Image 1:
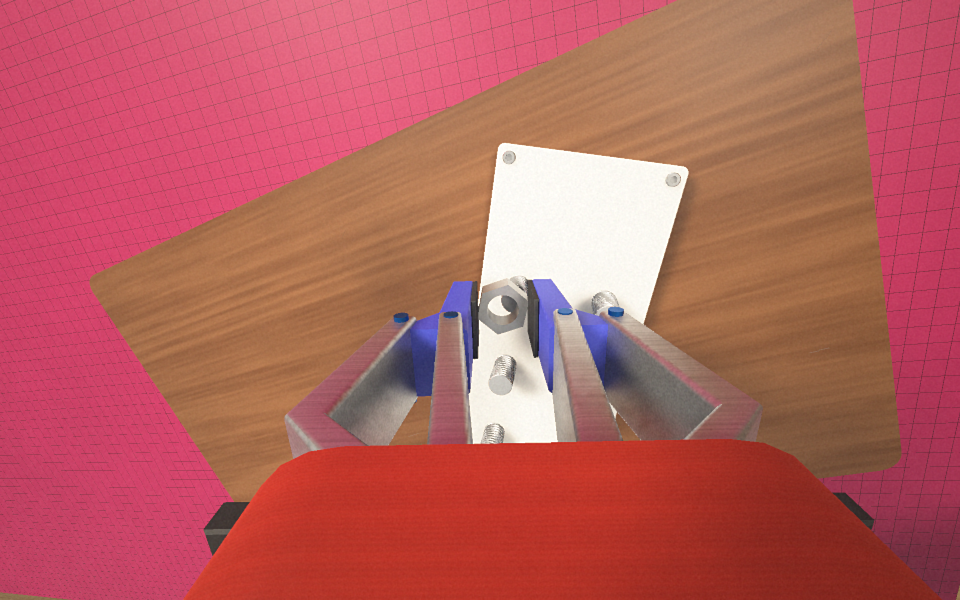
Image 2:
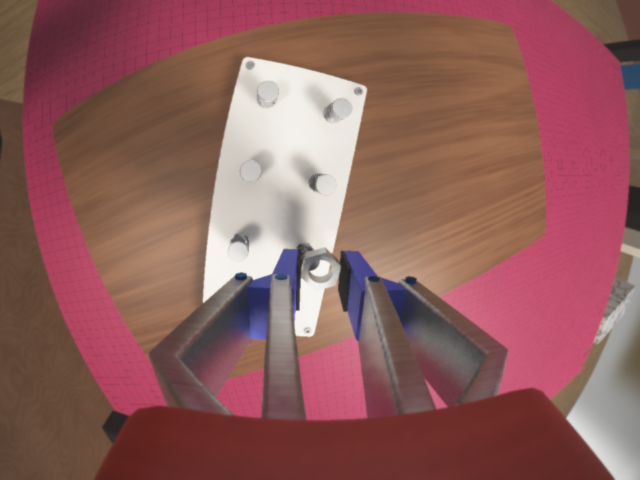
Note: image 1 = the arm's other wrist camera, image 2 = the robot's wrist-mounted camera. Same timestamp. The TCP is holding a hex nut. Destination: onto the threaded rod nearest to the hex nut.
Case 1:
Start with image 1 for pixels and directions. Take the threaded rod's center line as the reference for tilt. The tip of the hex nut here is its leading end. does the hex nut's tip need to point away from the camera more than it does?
no
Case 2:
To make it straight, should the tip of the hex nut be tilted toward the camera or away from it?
The tip should be tilted 4.3° toward the camera.
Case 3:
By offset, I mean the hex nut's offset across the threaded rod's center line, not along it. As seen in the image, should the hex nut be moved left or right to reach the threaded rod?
Right
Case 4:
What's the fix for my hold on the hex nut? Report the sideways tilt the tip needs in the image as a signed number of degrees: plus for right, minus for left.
9.4°
